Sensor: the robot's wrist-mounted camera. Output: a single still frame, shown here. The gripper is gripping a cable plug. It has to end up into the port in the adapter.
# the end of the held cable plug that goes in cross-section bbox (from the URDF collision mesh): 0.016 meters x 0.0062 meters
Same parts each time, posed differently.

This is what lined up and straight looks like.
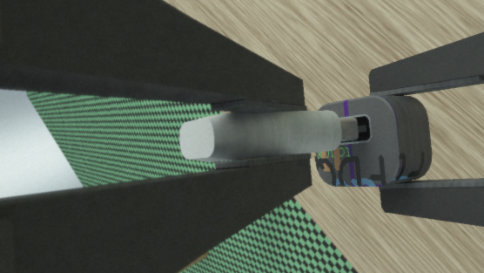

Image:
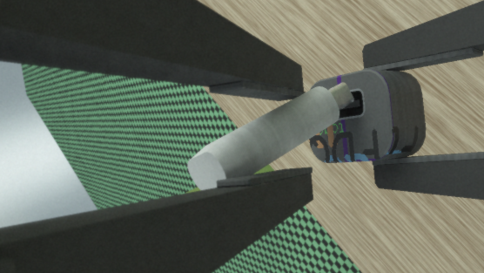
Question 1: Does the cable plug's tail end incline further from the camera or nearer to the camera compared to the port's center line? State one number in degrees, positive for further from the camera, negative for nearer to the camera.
-2.3
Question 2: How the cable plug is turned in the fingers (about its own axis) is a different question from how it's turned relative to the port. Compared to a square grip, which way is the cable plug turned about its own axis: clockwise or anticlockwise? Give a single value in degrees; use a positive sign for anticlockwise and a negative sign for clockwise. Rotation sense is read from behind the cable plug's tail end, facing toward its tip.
10.7
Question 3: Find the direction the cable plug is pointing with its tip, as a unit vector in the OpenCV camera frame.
[0.66, -0.39, 0.64]

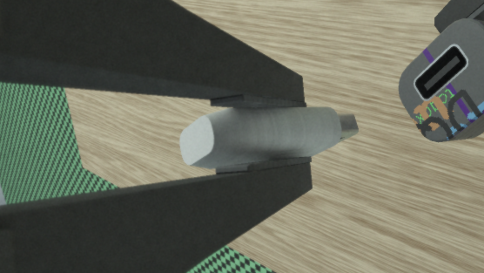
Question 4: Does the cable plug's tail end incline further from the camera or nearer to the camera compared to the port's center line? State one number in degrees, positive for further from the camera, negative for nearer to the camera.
-0.3
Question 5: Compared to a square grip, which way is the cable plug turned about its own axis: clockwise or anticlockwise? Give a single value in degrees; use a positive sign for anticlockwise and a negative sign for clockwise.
15.1
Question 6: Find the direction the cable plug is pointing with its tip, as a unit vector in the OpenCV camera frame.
[0.74, -0.03, 0.67]

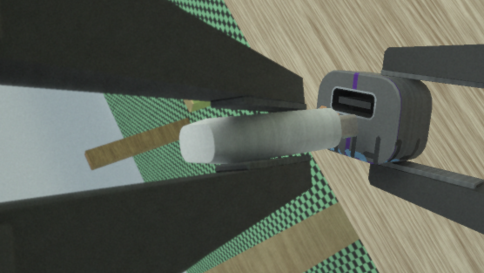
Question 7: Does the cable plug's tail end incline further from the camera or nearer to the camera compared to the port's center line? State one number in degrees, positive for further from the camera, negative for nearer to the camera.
0.0
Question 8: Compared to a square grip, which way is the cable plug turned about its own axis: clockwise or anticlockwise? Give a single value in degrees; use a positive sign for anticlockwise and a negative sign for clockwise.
-3.0
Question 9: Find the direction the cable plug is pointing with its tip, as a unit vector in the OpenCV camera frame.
[0.74, -0.08, 0.67]

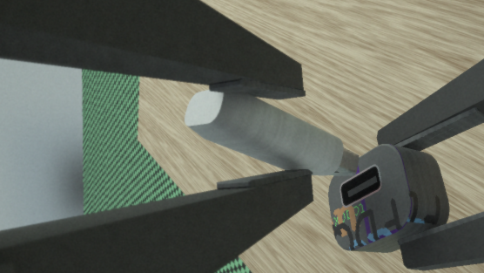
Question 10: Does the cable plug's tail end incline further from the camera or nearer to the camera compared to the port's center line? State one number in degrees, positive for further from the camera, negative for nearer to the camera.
-6.9
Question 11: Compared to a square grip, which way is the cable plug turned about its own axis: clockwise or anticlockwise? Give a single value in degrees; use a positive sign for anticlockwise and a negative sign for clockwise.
-1.7
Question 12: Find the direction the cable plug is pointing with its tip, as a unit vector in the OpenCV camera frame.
[0.71, 0.34, 0.62]

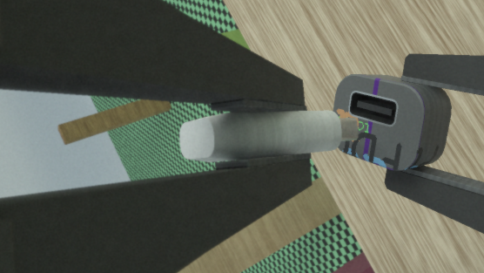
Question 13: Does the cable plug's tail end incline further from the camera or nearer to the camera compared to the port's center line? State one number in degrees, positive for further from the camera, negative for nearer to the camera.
2.6
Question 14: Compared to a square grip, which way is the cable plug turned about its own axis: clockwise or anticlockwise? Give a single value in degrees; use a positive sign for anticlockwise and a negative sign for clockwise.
0.0
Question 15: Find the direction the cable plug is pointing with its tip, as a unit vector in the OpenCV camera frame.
[0.74, -0.03, 0.68]

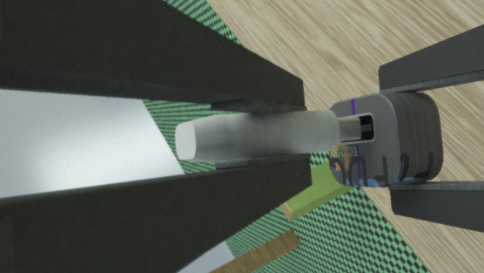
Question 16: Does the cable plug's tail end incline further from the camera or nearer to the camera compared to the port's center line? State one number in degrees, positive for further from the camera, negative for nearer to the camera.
0.0
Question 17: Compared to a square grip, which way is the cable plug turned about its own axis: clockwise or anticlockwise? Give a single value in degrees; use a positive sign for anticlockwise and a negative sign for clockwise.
0.0
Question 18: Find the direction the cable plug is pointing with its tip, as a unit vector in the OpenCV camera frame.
[0.85, -0.05, 0.52]

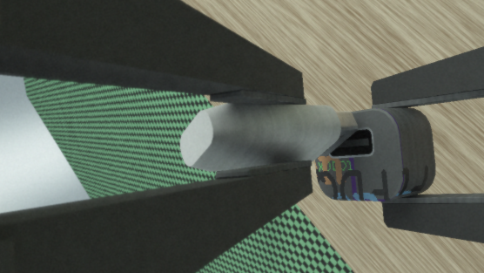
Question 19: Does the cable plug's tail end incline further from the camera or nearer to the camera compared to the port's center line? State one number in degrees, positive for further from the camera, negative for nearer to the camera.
0.3
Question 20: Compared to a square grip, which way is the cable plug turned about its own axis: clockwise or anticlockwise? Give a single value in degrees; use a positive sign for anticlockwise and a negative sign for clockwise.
27.1
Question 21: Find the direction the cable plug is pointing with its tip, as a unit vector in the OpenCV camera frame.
[0.74, -0.01, 0.67]
